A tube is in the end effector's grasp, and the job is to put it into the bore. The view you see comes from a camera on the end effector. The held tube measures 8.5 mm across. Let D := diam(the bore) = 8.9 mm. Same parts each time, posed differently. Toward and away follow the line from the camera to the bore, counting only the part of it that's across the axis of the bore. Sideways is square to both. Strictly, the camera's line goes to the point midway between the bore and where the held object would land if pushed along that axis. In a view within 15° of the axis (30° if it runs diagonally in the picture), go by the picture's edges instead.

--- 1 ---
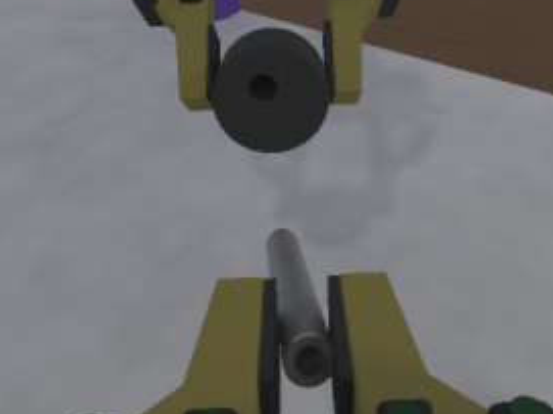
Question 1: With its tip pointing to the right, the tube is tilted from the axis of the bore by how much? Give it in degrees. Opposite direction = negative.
-3
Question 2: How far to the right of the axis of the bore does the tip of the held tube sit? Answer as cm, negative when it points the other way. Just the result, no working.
0.8

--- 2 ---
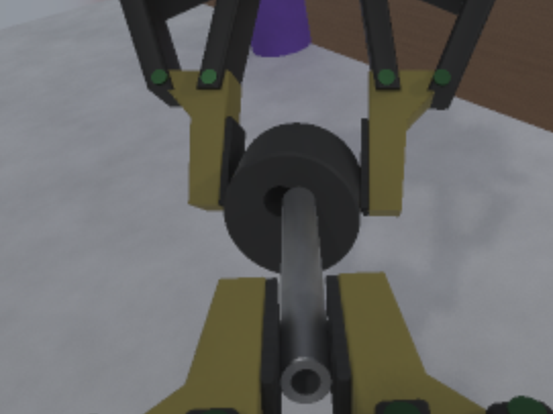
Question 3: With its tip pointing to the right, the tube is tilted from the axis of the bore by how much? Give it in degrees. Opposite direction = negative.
-7
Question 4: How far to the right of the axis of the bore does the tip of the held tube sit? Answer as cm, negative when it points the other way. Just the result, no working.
0.4

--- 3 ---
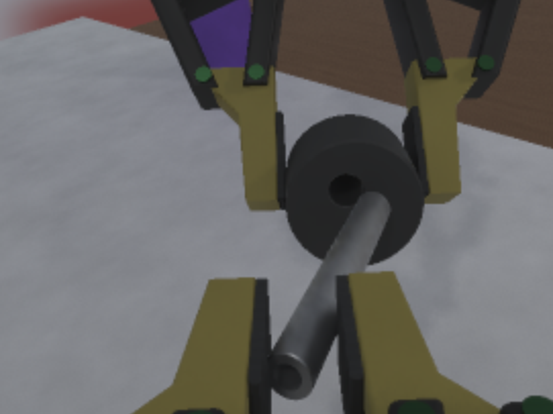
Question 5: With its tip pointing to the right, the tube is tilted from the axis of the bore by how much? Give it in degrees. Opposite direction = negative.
20
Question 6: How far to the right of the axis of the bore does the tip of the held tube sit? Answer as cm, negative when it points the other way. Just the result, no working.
0.6

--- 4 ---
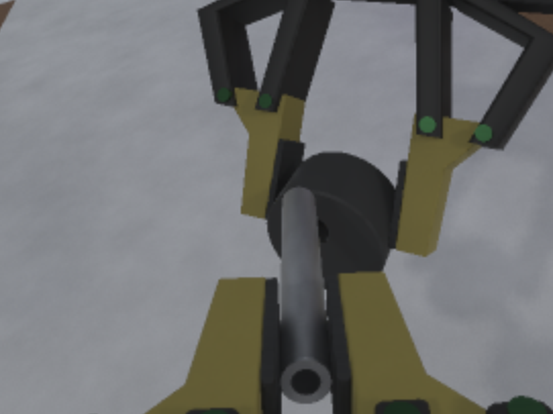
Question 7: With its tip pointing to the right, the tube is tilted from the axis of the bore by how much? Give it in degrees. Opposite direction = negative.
-16

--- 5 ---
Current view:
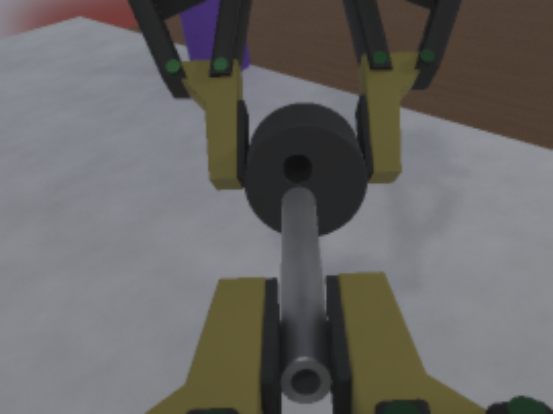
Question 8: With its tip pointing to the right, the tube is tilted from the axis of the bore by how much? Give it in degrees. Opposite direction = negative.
0
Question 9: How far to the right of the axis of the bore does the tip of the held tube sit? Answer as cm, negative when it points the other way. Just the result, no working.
0.0
